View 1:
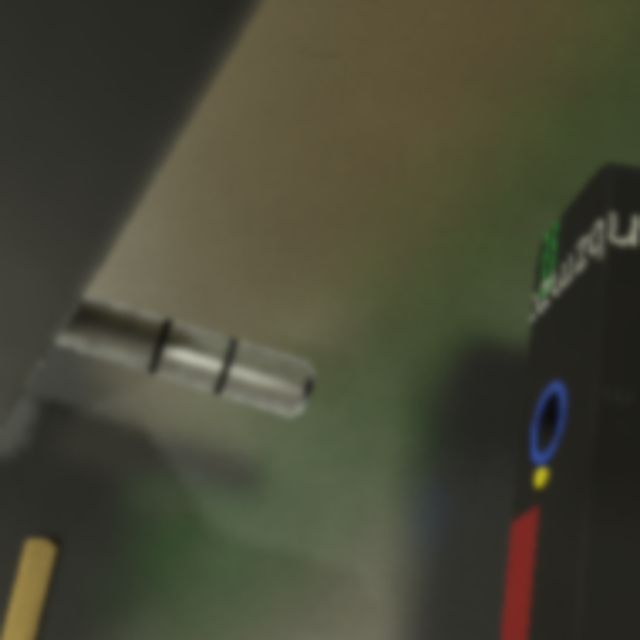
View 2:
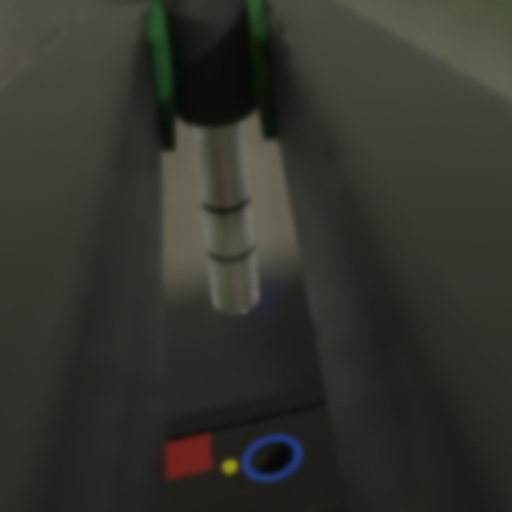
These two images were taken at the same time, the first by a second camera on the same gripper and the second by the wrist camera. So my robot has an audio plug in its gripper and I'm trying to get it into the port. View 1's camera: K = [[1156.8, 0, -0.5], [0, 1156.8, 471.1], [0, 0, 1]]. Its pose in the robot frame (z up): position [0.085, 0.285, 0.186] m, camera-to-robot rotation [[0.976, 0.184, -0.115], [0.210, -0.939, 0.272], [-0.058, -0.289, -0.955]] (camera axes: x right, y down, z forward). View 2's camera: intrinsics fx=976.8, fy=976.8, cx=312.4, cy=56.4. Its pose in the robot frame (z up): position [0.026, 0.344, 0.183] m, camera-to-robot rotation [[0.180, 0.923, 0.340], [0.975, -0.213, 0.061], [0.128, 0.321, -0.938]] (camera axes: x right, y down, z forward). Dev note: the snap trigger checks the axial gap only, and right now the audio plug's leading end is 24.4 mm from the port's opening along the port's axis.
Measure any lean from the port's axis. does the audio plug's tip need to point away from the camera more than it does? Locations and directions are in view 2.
no
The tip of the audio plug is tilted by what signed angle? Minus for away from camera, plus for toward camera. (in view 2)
-3°
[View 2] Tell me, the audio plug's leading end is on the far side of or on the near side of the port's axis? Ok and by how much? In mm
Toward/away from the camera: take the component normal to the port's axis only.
3.2 mm to the far side
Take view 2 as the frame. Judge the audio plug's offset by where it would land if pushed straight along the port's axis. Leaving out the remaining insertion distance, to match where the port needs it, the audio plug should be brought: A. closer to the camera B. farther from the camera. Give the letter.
A
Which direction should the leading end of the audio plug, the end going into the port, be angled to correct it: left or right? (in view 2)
right
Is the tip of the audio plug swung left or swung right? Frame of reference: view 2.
It's swung left.
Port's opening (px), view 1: (548, 422)
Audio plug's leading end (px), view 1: (308, 392)
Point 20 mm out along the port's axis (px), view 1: (355, 389)
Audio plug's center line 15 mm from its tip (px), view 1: (177, 351)
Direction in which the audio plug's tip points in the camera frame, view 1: [0.95, 0.31, -0.10]
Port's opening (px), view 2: (272, 457)
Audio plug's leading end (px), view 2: (236, 304)
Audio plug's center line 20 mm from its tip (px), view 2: (223, 179)
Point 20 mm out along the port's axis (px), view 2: (243, 344)
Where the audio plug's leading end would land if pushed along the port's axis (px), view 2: (270, 442)
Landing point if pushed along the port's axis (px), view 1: (536, 432)
